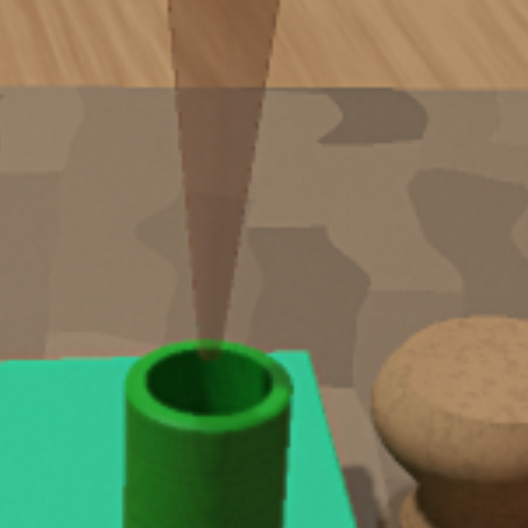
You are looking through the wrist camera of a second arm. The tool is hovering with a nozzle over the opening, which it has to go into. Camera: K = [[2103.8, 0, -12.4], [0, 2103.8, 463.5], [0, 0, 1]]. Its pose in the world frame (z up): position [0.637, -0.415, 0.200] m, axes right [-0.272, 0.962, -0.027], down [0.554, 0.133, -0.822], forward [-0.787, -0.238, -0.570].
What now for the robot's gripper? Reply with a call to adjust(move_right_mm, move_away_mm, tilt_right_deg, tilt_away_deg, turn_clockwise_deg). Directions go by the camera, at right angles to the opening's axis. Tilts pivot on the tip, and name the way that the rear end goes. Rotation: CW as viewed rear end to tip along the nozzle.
adjust(0.0, 0.0, 0, 0, 0)
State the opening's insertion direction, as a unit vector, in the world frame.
[0.00, 0.00, -1.00]
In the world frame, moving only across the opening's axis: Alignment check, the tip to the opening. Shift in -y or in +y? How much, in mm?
0.0 mm
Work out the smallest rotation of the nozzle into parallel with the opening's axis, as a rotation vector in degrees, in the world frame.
[0, 0, 0]
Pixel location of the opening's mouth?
(208, 381)
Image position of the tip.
(209, 354)
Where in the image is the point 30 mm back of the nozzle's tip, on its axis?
(219, 94)
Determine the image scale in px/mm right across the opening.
9.4
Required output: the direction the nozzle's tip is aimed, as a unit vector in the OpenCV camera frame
[0.03, 0.82, 0.57]
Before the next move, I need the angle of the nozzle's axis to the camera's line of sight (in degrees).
58 degrees
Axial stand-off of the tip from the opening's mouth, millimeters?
3.4 mm
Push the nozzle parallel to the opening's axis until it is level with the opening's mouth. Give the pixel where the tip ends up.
(208, 381)
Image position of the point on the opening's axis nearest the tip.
(209, 354)
